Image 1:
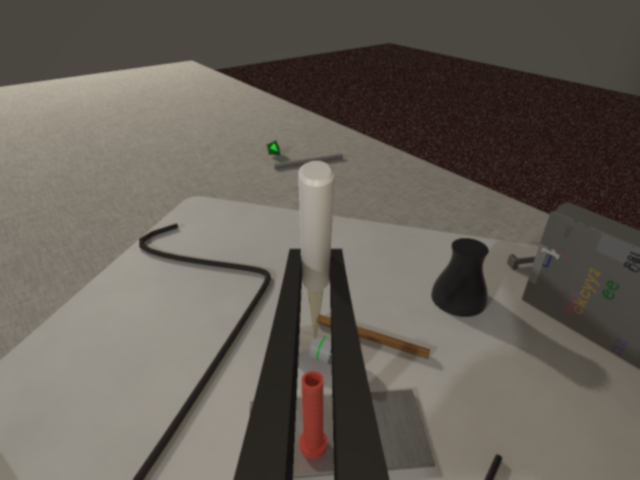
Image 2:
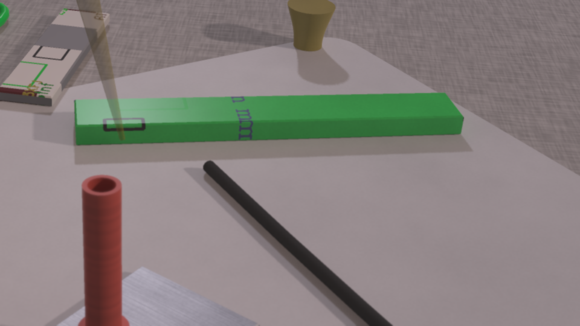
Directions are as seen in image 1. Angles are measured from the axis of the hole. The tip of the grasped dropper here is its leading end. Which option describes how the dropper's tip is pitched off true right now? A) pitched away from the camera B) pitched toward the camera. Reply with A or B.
A
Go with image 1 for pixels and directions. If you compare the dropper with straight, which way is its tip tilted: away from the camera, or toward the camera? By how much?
Away from the camera, 18 degrees
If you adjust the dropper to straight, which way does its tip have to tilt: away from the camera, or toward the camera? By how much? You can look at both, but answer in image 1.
Toward the camera, 18 degrees
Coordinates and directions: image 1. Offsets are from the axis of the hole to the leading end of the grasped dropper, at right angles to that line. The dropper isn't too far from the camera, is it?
Yes, it is.
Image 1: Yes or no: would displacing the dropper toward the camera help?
Yes
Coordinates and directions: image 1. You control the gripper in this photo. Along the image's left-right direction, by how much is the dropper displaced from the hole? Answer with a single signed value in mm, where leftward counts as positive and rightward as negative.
-1.3 mm
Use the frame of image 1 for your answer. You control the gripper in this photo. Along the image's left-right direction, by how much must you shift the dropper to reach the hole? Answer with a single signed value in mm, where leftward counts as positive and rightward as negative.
+1.3 mm
